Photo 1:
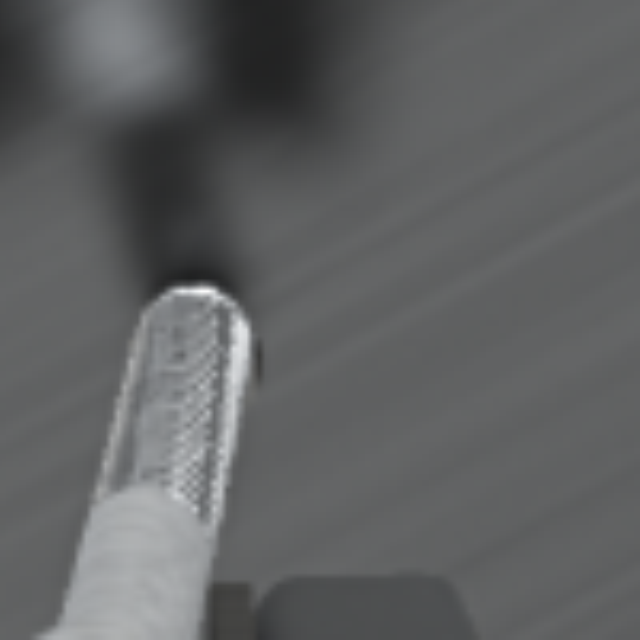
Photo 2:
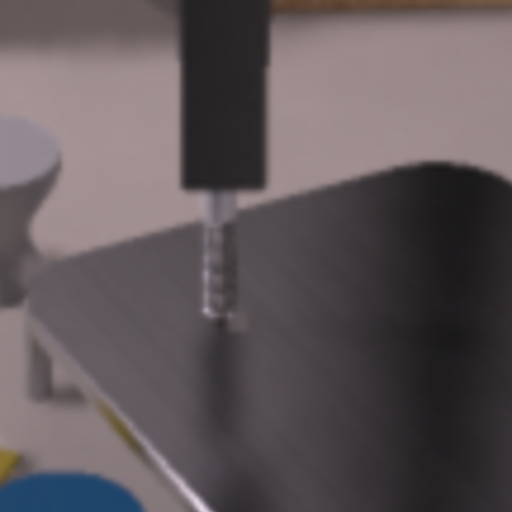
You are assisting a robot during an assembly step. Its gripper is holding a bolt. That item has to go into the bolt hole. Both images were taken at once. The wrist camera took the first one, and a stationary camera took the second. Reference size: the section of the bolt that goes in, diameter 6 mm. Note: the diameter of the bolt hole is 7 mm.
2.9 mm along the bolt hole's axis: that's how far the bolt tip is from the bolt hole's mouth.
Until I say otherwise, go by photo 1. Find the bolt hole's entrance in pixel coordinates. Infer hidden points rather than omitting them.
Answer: (194, 365)
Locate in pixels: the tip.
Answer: (195, 341)
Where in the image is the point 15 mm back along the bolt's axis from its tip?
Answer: (162, 485)
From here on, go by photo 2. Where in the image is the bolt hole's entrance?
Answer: (234, 321)
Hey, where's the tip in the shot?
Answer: (220, 307)
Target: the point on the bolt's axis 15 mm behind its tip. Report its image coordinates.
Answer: (219, 241)
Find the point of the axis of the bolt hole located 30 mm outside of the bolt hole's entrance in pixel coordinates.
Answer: (236, 175)
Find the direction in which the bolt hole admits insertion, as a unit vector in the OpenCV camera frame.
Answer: [0.05, 0.85, 0.52]
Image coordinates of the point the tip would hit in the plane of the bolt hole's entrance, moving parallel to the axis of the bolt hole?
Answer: (219, 321)
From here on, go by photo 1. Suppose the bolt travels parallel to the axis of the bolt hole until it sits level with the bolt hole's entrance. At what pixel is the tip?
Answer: (194, 315)
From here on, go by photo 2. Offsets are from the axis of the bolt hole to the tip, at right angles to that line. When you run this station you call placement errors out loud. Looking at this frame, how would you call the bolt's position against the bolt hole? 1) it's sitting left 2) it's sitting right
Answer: 1
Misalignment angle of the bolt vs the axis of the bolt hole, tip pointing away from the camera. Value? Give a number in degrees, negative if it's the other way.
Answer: 7
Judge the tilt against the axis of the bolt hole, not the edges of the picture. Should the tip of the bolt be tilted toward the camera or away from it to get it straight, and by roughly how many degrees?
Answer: Toward the camera, 7°
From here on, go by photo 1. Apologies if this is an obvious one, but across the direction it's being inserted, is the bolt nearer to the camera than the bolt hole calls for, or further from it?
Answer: nearer
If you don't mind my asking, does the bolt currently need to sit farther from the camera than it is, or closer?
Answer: farther
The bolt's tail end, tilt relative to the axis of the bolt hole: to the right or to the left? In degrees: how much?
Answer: 7° left
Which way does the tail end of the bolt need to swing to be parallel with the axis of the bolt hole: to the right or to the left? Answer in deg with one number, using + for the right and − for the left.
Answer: 7
